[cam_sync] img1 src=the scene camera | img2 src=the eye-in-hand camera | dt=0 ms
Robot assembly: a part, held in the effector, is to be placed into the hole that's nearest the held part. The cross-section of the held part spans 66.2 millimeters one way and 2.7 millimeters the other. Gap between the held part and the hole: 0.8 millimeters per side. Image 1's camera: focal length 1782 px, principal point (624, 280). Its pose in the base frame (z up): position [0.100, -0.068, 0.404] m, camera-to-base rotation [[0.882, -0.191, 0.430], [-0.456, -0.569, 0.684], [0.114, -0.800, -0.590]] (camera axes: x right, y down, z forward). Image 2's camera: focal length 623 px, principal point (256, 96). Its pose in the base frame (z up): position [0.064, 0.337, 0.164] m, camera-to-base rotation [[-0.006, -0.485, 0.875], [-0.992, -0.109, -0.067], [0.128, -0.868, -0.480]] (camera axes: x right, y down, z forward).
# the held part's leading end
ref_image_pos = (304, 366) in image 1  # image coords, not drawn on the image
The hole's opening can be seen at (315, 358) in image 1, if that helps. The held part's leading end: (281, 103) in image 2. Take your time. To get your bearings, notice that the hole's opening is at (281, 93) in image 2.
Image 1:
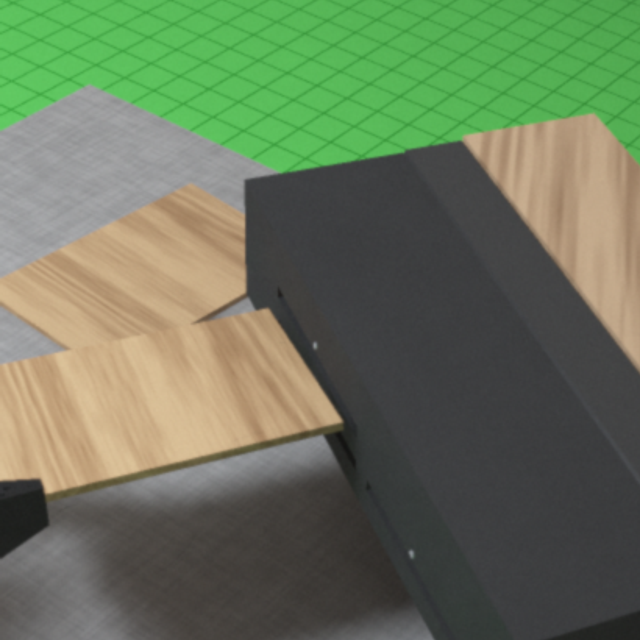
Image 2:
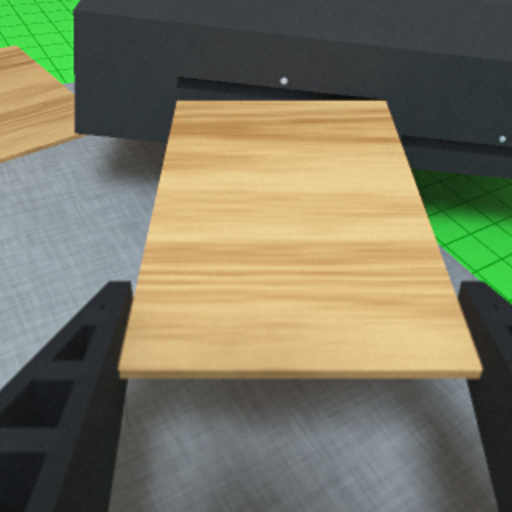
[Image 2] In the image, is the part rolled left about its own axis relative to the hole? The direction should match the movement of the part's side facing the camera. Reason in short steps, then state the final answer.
Across its leading end, its midline runs from (178, 103) to (384, 103)
Matched to the hole, that would run from (178, 92) to (382, 115)
So it's rolled about 7° left
Answer: yes
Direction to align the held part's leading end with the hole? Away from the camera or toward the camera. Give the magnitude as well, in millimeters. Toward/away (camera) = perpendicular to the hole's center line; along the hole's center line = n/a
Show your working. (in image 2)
Image 2: leading end at (281, 103), hole at (281, 93)
Image 1: leading end at (304, 366), hole at (315, 358)
Let g be the gap along the axis, d the offset away from image 2's camera, and s the offset to the right in image 2
s ≈ -0.4 mm
In image 2 it looks 3.2 mm out along the axis: 0.48 g + 0.88 d = 3.2
In image 1 it looks 3.5 mm out along the axis: 0.96 g + 0.13 d - 0.23 s = 3.5
Solving: g = 3.3 mm, d = 1.8 mm
Answer: toward, 1.8 mm
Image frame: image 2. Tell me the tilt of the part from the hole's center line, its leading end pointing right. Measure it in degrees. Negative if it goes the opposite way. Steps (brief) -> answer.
Leading end at (281, 103)
50 mm back along its center line: (288, 205)
If it were straight, that would be at (289, 203)
The difference has a component of 1.3 px left
At about 4.01 px/mm, that's 1.3 / 4.01 = 0.3 mm
Its tail end leans asin(0.3 / 50) = 0° that way
Answer: 0
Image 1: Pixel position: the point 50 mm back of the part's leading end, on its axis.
(132, 405)
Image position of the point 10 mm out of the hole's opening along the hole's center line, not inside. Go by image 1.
(282, 366)
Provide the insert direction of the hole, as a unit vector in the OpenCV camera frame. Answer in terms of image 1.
[0.88, -0.19, 0.43]
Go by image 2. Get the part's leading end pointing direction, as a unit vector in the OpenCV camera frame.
[0.00, -0.49, 0.87]
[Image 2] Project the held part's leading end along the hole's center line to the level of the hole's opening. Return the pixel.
(280, 98)
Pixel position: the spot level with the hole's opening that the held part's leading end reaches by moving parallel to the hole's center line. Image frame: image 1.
(315, 363)
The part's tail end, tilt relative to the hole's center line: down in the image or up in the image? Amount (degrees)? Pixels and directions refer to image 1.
0°
